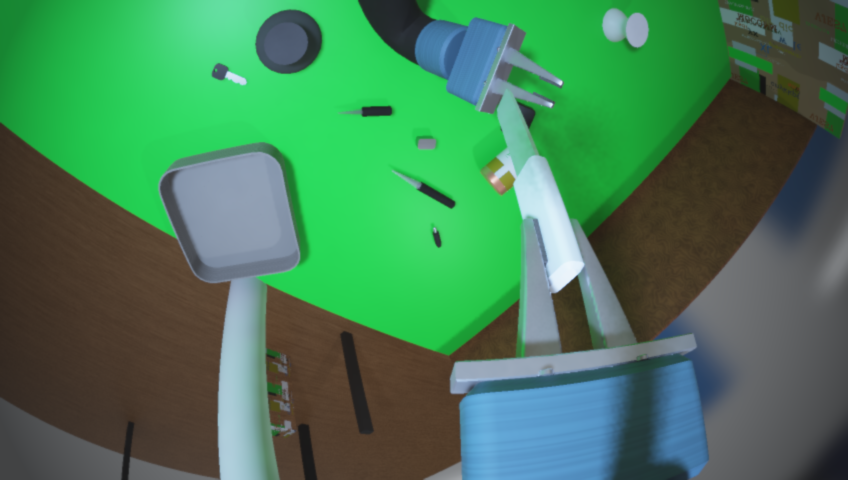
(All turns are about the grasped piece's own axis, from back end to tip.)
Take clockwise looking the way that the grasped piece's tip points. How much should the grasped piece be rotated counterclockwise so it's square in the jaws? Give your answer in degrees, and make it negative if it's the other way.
14.7

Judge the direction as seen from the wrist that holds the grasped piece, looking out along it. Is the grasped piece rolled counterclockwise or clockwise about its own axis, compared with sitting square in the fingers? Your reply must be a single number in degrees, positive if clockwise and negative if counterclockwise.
14.7

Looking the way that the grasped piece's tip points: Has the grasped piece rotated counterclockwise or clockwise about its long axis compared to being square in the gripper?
clockwise

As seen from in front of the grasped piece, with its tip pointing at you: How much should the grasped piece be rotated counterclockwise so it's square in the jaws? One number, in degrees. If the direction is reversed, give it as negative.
-14.7
